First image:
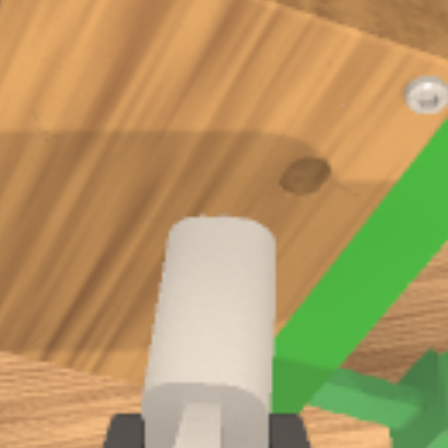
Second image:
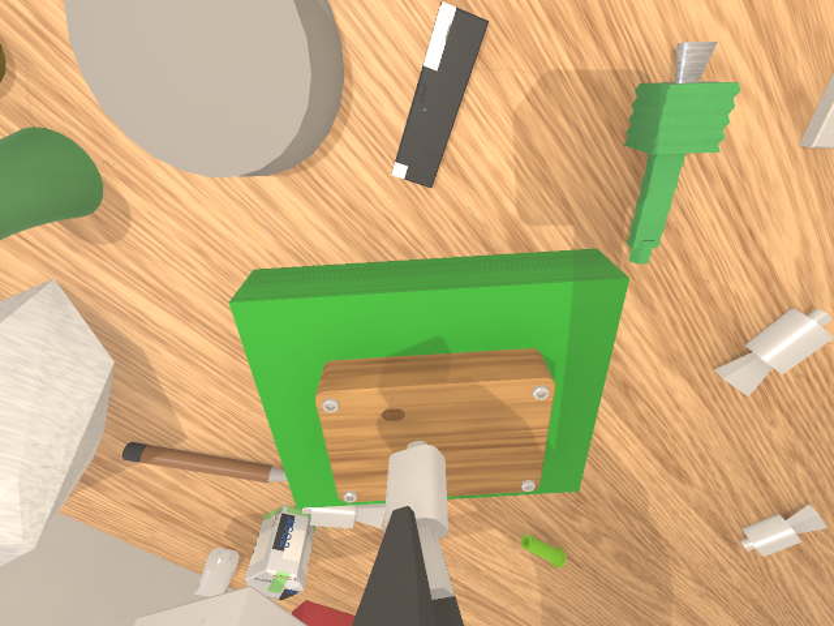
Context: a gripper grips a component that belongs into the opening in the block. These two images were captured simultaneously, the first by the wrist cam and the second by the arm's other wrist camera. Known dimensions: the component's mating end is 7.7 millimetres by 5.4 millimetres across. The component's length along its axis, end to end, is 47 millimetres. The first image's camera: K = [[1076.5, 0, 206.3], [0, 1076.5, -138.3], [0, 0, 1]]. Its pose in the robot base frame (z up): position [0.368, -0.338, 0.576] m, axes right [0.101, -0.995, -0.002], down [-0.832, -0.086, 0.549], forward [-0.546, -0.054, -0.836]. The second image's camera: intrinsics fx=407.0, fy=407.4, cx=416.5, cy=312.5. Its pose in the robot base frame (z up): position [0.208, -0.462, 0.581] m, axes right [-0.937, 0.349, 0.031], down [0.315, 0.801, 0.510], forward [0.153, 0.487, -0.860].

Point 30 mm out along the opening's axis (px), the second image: (391, 488)
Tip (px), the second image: (417, 445)

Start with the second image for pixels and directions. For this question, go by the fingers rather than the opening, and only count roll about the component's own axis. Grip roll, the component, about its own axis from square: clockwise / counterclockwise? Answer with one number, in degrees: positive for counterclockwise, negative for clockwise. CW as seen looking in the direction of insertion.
2
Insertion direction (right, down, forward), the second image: [-0.03, -0.51, 0.86]

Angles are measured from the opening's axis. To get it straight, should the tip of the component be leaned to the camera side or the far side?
Lean it 7° to the far side.
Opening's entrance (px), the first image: (305, 177)

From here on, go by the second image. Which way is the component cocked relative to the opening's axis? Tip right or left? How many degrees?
3° right

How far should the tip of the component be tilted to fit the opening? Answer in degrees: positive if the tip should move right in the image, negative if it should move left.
-3°
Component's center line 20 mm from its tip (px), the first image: (212, 362)

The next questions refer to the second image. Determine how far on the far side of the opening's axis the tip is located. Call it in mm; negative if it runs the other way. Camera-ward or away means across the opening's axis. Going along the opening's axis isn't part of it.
8.3

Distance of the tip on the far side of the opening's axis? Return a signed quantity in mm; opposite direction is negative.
8.3

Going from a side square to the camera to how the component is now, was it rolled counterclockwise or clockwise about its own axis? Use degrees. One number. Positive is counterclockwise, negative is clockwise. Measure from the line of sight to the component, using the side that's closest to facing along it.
29

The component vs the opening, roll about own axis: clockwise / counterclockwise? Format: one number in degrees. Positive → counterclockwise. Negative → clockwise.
25

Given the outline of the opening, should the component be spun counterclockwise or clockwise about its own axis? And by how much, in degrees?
25° clockwise
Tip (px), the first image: (225, 235)
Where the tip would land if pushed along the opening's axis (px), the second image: (416, 431)
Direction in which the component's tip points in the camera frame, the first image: [0.09, -0.46, 0.88]
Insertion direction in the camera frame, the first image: [0.00, -0.55, 0.84]
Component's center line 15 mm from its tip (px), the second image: (416, 485)
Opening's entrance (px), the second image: (393, 415)
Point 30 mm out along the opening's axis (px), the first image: (324, 380)
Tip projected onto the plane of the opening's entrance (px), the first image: (225, 195)
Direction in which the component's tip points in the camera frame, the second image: [0.02, -0.61, 0.79]
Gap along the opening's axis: 6.7 mm

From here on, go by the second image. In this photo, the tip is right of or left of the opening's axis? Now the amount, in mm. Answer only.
8.5 mm right

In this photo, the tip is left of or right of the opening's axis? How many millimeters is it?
8.5 mm right

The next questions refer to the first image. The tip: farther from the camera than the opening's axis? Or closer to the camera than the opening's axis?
Farther

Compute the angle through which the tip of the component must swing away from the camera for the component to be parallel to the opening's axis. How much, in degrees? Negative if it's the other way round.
-6
